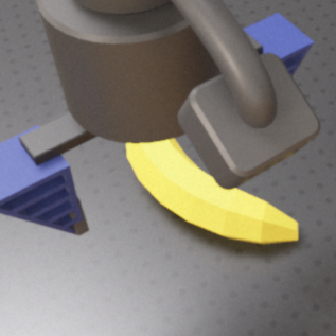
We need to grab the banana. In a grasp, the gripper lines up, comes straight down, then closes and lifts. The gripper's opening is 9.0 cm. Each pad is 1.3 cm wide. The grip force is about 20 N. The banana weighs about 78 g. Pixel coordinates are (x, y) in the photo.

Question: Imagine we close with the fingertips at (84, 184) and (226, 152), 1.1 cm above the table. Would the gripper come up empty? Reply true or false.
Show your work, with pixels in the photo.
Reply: Way in: clear.
The fingers overlap it by 1.8 cm from their tips.
Width at the pads: 3.8 cm
Once gripped, the pads press on it head-on.
Weight: about 78 g
Center of mass: (190, 181), 2.1 cm horizontally from the middle of where it's gripped
The pads can hold that.
Answer: false
